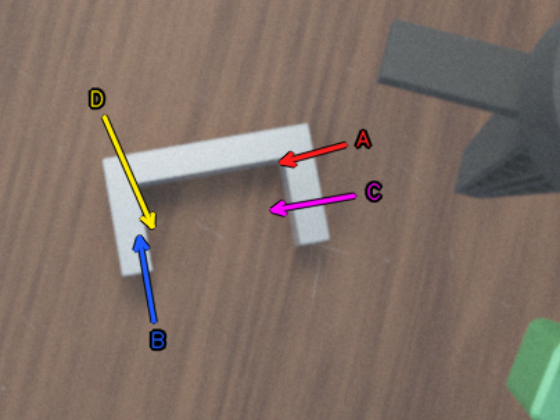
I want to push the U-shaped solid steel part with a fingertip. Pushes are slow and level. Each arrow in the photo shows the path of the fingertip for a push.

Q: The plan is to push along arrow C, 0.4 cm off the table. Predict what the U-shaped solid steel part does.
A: It slides, and turns clockwise by about 10° (seen from above).

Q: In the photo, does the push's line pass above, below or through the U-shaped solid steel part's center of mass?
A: Below it

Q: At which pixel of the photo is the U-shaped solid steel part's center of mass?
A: (211, 184)

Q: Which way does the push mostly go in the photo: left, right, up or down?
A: left

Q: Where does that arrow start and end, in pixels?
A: From (353, 195) to (272, 210)
